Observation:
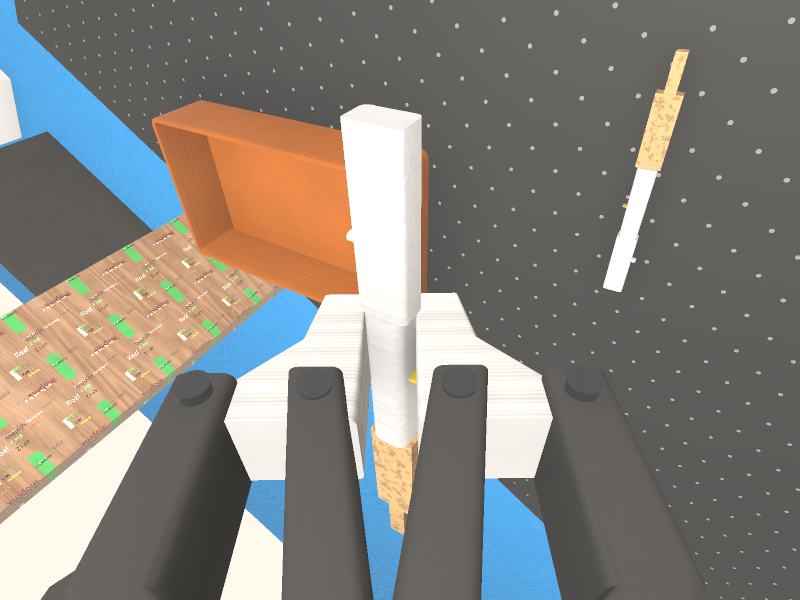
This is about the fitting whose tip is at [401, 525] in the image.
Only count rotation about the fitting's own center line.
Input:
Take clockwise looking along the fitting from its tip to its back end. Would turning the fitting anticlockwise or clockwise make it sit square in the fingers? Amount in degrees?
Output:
30.7° clockwise

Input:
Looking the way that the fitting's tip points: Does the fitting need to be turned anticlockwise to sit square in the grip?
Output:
yes

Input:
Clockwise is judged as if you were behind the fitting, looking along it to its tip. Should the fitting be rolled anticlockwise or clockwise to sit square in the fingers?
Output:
anticlockwise
